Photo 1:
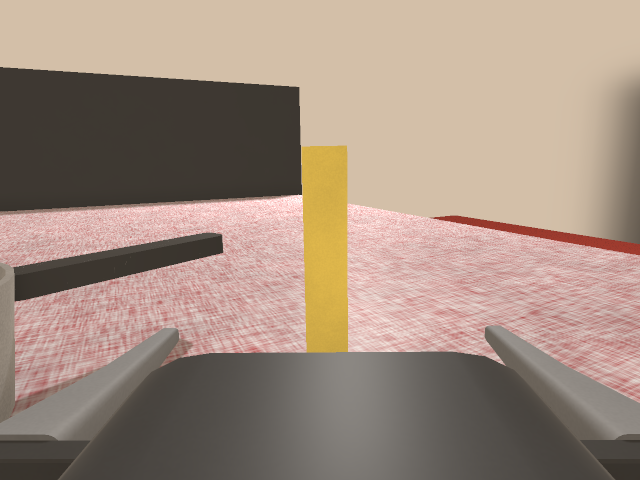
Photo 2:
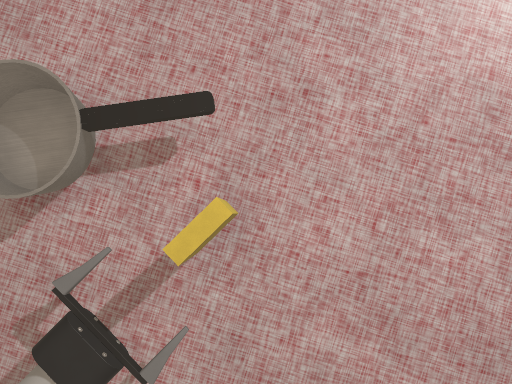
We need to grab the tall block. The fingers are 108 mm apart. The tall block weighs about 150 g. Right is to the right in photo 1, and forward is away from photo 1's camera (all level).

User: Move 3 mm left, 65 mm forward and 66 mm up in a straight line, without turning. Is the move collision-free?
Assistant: Yes
